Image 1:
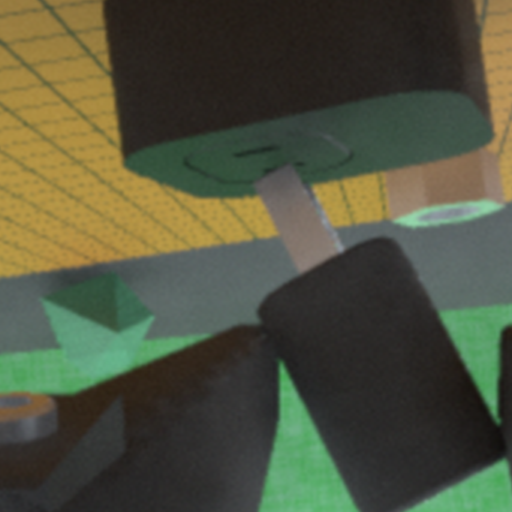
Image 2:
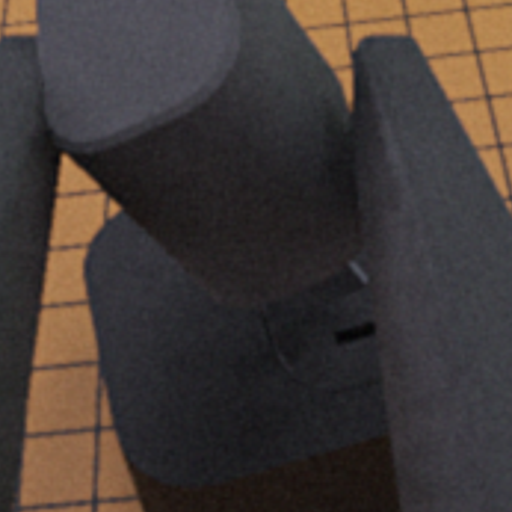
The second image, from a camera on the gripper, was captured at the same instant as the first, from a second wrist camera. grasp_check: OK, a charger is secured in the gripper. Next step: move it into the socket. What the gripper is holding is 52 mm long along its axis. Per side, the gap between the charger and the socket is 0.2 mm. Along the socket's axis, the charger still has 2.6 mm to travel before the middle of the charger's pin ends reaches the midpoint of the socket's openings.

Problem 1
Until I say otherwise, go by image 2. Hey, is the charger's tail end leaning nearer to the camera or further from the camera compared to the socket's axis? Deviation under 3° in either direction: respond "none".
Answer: Nearer

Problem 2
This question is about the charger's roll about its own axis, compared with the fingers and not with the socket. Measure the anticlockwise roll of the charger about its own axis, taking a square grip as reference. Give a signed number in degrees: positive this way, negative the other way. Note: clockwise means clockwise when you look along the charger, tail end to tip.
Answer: 9

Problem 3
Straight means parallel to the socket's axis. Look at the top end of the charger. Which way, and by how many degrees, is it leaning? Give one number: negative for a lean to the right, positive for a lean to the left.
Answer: +20°

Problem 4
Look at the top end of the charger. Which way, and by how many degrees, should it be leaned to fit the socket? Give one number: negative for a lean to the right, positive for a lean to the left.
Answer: -20°

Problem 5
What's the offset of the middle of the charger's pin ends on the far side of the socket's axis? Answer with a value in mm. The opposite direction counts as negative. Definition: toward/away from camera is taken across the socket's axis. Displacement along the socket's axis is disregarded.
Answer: 4.4

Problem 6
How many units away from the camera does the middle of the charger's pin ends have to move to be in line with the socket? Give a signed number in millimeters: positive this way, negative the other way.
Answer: -4.4

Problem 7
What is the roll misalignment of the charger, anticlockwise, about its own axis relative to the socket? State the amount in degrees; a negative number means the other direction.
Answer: -6
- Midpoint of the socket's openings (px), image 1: [270, 159]
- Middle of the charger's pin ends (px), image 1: [281, 181]
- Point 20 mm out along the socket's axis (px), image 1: [289, 293]
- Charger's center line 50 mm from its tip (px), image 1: [437, 477]
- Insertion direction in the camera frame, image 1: [-0.14, -0.99, 0.05]
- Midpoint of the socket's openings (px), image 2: [345, 289]
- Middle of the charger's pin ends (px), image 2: [334, 249]
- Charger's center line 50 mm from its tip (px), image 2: [138, 20]
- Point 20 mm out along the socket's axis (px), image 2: [332, 188]
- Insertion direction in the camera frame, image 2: [0.14, 0.75, 0.65]
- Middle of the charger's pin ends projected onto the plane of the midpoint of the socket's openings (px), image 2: [336, 261]
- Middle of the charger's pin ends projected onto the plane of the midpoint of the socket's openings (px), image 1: [279, 165]
